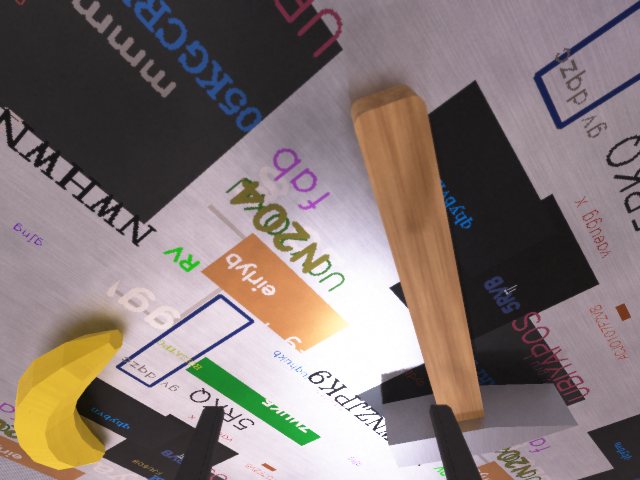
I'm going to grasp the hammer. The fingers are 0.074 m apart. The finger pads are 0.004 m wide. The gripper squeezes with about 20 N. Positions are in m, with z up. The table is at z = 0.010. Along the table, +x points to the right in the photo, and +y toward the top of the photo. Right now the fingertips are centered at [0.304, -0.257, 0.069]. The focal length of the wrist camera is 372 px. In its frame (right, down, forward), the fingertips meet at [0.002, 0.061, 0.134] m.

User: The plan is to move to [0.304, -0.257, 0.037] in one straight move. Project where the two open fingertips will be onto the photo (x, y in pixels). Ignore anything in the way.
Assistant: [240, 339] and [410, 338]

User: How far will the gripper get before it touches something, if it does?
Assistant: All the way
